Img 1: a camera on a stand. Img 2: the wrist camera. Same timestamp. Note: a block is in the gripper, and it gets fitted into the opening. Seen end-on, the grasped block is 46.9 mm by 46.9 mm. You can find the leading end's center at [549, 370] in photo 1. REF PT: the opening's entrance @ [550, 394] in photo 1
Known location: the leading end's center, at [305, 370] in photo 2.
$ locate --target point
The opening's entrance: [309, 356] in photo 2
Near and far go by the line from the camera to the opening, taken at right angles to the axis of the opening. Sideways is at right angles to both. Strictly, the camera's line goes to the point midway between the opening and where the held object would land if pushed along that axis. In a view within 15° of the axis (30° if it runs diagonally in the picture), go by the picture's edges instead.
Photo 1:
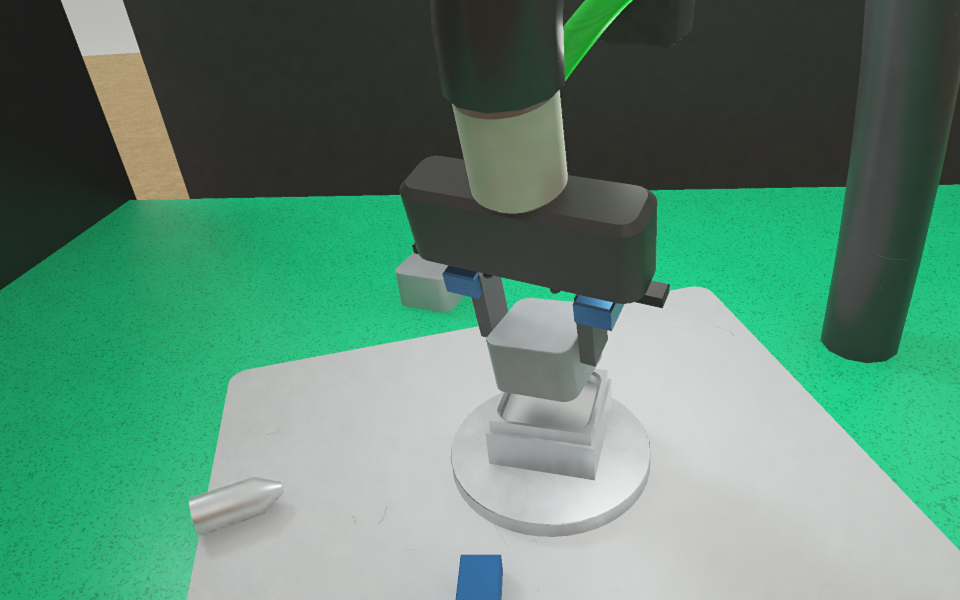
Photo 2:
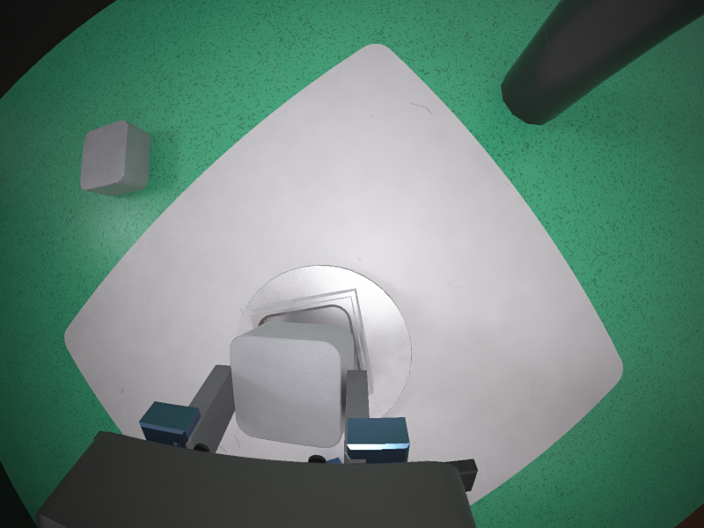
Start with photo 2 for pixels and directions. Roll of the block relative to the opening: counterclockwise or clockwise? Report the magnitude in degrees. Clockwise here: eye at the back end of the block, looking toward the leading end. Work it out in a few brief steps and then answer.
Across its leading end, its midline runs from [261, 366] to [352, 373]
Matched to the opening, that would run from [262, 374] to [351, 365]
So it's rolled about 11° clockwise
Answer: clockwise, 11°
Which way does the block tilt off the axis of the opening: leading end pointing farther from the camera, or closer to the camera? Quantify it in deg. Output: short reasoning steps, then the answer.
Leading end at [305, 370]
30 mm back along its center line: [283, 394]
If it were straight, that would be at [291, 393]
The difference has a component of 4.7 px farther from the camera
At about 2.18 px/mm, that's 4.7 / 2.18 = 2.2 mm
Its back end leans asin(2.2 / 30) = 4° that way, so its leading end points closer to the camera
Answer: closer, 4°
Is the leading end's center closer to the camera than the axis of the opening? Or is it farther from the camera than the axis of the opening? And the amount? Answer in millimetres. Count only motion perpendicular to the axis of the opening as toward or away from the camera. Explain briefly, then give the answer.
Photo 2: leading end at [305, 370], opening at [309, 356]
Photo 1: leading end at [549, 370], opening at [550, 394]
Let g be the gap along the axis, d the offset away from photo 2's camera, and s the offset to the right in photo 2
s ≈ 2.0 mm
In photo 2 it looks 6.6 mm out along the axis: 0.33 g + 0.94 d - 0.02 s = 6.6
In photo 1 it looks 12.6 mm out along the axis: 0.77 g - 0.35 d - 0.53 s = 12.6
Solving: g = 18.1 mm, d = 0.7 mm
Answer: farther, 0.7 mm
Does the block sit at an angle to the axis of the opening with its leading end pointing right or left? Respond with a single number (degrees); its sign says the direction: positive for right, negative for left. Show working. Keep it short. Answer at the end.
Leading end at [305, 370]
30 mm back along its center line: [283, 394]
If it were straight, that would be at [291, 393]
The difference has a component of 6.4 px left
At about 2.51 px/mm, that's 6.4 / 2.51 = 2.5 mm
Its back end leans asin(2.5 / 30) = 5° that way, so its leading end points right
Answer: +5
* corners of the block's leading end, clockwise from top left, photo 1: [529, 342], [604, 351], [573, 404], [493, 390]
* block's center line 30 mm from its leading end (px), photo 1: [541, 324]
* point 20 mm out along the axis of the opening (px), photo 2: [301, 368]
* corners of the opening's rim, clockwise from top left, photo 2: [257, 319], [345, 304], [362, 391], [276, 402]
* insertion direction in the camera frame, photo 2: [0.05, -0.02, 1.00]
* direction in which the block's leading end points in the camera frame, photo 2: [0.16, -0.03, 0.99]
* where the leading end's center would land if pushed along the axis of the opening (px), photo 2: [311, 359]
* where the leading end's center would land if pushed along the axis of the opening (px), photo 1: [551, 396]
